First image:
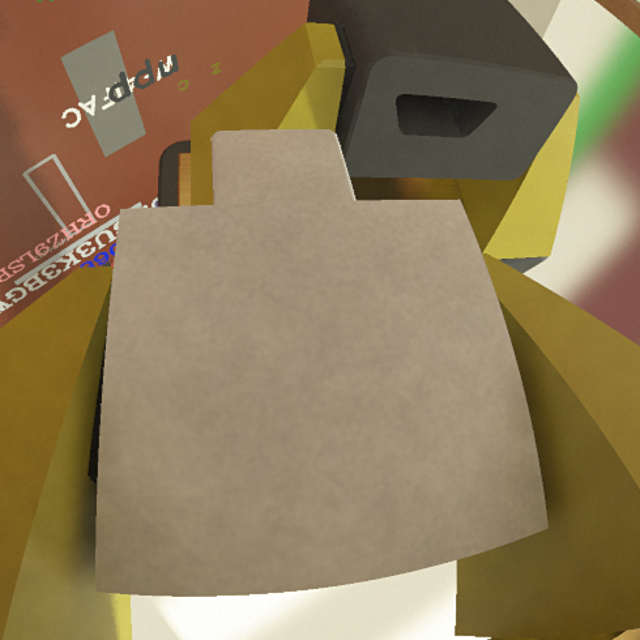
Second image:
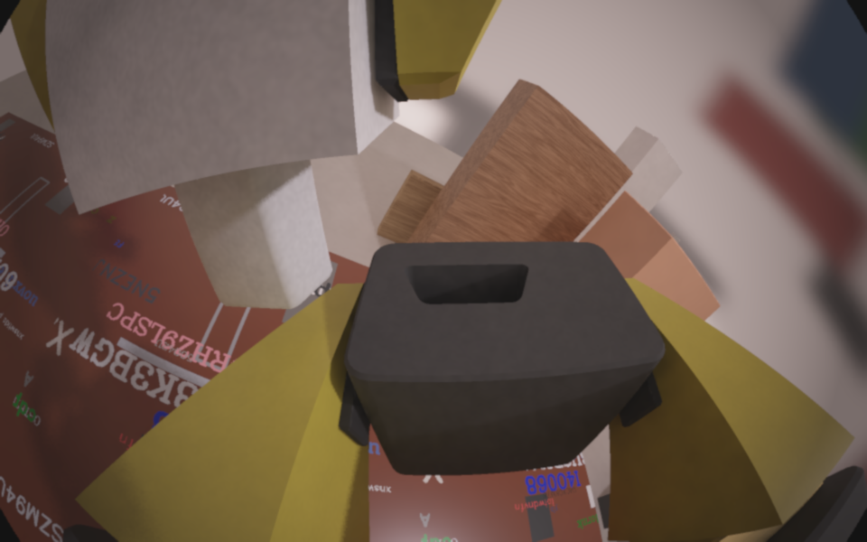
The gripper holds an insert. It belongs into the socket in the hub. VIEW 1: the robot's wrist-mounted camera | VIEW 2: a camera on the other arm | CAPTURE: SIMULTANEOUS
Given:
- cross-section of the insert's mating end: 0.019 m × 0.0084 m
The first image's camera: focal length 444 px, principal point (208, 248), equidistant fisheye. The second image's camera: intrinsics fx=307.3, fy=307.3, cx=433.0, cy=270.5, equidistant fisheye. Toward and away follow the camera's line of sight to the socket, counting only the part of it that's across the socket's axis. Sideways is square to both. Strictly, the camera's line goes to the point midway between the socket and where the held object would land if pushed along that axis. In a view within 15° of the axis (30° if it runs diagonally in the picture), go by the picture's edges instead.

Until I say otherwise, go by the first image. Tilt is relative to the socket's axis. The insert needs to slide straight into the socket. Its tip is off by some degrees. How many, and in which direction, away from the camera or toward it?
2 degrees, away from the camera.
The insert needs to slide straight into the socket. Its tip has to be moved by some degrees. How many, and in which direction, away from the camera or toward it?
2 degrees, toward the camera.
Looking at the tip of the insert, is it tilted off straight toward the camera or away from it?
Away
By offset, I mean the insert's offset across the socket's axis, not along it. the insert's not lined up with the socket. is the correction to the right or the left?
to the right
